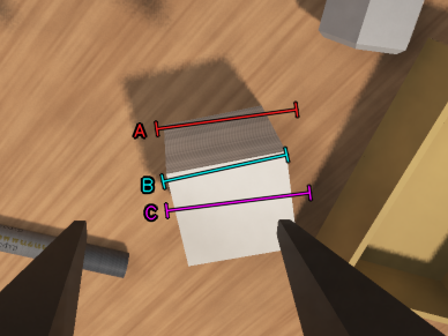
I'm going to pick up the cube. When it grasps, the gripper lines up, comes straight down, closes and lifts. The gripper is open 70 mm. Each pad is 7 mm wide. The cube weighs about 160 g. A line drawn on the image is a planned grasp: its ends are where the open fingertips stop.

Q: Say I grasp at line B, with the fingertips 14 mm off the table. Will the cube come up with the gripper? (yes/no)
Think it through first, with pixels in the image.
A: Open fingertips: (163, 181) and (286, 154)
Way in: clear.
The fingers overlap it by 41 mm from their tips.
Width at the pads: 55 mm
Once gripped, the pads press on it head-on.
Weight: about 160 g
Center of mass: (226, 182), 1 mm horizontally from the middle of where it's gripped
The pads can hold that.
Answer: yes
